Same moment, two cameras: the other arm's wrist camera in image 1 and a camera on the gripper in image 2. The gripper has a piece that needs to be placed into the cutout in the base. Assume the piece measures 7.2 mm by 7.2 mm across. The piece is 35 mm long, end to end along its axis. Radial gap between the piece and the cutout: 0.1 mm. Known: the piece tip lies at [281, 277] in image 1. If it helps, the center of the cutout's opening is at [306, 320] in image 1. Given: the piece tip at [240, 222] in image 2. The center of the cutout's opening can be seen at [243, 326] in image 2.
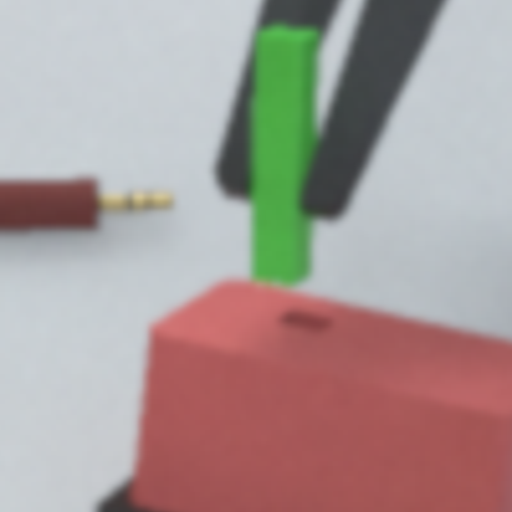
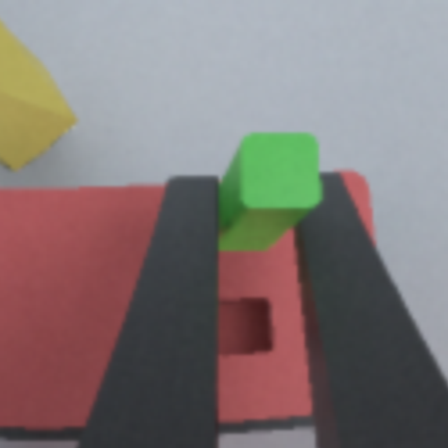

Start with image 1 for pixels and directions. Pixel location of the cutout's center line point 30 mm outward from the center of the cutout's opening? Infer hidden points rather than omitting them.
[331, 126]
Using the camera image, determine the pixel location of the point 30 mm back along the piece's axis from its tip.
[287, 69]
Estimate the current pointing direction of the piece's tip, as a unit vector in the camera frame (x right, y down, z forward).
[-0.04, 0.98, 0.20]
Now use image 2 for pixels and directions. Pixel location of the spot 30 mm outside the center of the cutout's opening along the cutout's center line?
[246, 313]
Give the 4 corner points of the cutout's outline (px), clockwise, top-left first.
[211, 300], [270, 295], [275, 352], [215, 356]
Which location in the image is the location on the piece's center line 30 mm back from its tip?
[273, 179]
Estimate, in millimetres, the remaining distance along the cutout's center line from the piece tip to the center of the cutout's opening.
10 mm
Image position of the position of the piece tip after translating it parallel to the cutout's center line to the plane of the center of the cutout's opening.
[240, 232]
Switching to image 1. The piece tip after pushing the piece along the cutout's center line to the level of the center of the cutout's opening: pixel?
[272, 342]
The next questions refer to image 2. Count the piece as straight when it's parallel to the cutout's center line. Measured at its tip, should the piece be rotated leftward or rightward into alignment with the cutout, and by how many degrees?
Rightward, 6°
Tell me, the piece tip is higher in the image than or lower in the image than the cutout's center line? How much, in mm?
higher, 13 mm
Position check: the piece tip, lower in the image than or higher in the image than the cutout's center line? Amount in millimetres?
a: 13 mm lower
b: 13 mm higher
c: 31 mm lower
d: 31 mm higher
b
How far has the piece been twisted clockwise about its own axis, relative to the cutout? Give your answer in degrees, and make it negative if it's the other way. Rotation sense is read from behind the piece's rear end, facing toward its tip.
+3
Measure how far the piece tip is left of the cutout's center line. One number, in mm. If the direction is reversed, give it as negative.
0
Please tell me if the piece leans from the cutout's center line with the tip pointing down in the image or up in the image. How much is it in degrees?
0°
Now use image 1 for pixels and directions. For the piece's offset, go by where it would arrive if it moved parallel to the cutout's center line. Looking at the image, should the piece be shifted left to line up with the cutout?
No
